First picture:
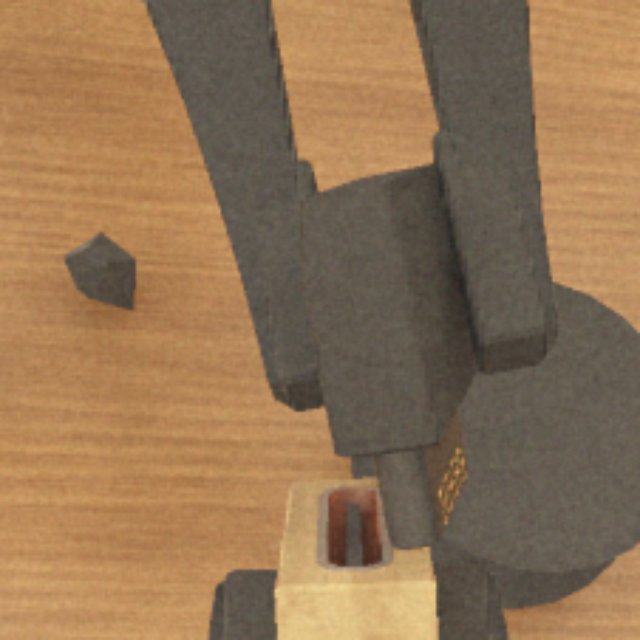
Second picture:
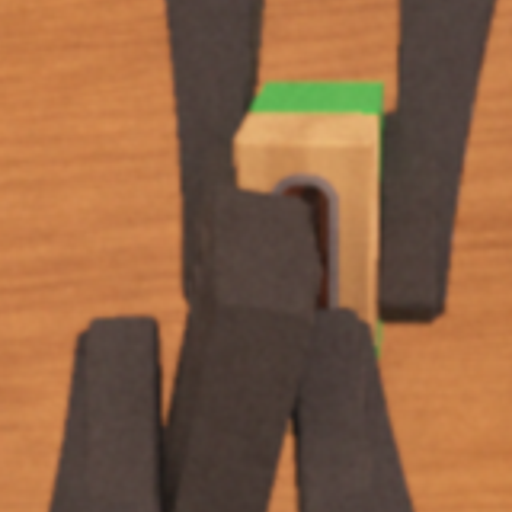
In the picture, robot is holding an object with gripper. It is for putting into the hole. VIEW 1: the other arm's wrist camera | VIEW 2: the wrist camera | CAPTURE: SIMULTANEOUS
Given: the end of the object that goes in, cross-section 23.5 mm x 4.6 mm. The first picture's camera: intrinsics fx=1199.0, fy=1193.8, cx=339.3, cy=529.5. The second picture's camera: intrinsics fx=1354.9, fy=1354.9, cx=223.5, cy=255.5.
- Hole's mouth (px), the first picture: (353, 524)
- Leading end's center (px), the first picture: (432, 506)
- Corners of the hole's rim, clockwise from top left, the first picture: (328, 489), (376, 488), (383, 566), (326, 568)
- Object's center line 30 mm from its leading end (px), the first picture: (373, 188)
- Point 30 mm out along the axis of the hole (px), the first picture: (343, 203)
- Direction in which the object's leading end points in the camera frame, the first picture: [0.20, 0.93, 0.30]
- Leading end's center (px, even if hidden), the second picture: (228, 297)
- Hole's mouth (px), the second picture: (305, 295)
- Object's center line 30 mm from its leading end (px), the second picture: (235, 444)
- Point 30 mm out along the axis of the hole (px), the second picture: (270, 436)
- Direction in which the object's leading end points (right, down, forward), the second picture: [-0.02, -0.36, 0.93]
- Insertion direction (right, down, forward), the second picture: [0.15, -0.35, 0.92]
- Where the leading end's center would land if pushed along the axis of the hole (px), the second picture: (230, 291)
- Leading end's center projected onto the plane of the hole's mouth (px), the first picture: (433, 522)
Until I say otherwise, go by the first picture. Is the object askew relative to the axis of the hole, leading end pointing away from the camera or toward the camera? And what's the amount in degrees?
0°
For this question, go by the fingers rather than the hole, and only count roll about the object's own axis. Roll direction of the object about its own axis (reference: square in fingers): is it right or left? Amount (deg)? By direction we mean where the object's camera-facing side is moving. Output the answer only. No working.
Left, 13°
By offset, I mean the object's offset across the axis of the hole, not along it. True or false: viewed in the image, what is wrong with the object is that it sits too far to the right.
True
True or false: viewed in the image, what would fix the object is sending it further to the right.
False
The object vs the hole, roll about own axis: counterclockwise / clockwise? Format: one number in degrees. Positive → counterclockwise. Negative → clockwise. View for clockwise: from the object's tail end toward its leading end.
-13
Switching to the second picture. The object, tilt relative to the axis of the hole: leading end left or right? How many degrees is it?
Left, 9°
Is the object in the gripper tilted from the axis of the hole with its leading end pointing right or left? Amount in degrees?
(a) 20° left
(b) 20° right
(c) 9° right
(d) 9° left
d
